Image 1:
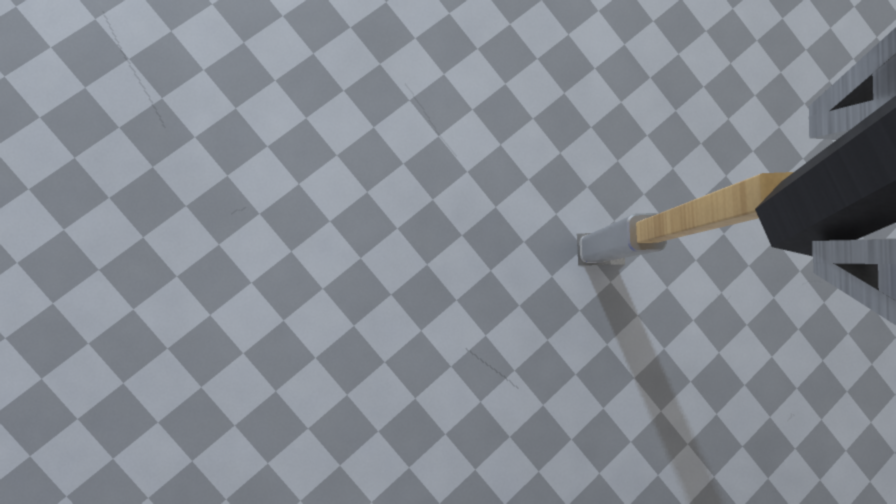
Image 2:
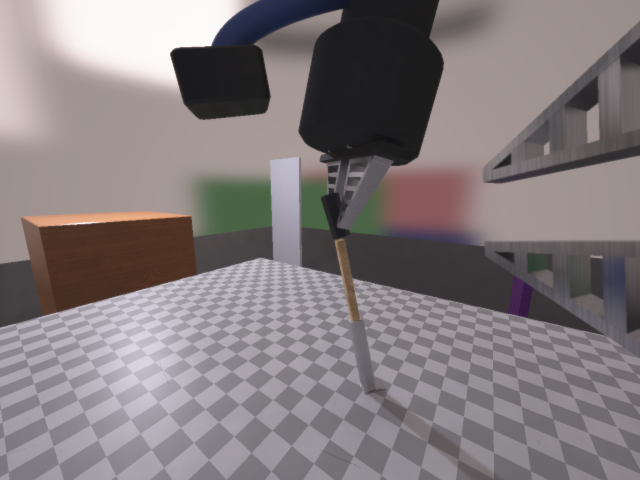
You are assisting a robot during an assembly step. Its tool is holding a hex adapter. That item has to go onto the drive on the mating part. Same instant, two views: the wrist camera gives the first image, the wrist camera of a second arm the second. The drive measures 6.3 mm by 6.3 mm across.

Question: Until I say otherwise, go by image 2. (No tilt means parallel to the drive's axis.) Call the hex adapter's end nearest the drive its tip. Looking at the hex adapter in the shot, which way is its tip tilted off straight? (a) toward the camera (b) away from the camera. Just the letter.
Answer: a

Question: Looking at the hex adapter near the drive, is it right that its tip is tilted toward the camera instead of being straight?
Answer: Yes

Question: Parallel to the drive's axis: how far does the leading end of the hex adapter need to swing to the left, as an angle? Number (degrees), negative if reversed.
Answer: 6

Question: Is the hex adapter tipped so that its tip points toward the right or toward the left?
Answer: Its tip points toward the right.

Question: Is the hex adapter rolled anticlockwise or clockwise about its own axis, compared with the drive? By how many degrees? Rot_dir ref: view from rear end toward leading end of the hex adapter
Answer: Anticlockwise, 13°

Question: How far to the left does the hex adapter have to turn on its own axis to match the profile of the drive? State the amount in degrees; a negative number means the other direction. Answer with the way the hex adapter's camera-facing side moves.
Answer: 13

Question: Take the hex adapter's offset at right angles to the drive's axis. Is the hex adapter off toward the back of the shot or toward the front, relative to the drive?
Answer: Toward the front

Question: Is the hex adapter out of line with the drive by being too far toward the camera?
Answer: Yes
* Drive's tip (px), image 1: [779, 191]
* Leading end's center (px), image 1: [797, 219]
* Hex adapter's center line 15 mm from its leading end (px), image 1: [858, 183]
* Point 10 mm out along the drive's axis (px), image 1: [818, 179]
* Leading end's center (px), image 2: [341, 237]
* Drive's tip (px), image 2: [339, 240]
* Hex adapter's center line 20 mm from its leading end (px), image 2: [334, 210]
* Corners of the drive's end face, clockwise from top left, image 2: [334, 240], [341, 238], [345, 239], [337, 242]
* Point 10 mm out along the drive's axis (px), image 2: [337, 227]
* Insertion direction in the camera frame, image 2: [0.21, 0.95, 0.24]
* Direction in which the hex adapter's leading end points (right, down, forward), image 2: [0.29, 0.95, 0.06]
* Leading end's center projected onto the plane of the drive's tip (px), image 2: [342, 241]
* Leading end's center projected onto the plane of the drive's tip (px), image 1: [784, 221]
